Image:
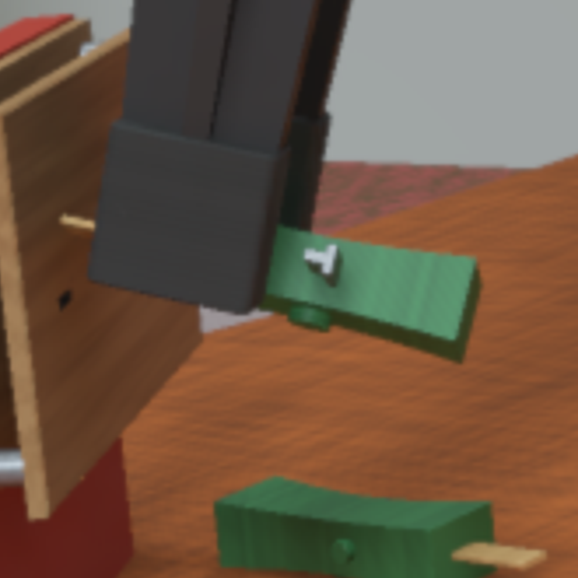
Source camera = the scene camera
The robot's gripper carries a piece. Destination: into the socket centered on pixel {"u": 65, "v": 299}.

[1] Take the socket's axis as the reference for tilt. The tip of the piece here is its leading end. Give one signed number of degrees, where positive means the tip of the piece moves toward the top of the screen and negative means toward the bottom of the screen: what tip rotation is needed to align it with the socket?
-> -16
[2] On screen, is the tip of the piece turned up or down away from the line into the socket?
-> up
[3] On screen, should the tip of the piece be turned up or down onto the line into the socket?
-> down
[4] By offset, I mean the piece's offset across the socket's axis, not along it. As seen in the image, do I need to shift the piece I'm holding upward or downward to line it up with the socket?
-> downward
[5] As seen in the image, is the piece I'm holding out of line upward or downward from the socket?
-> upward
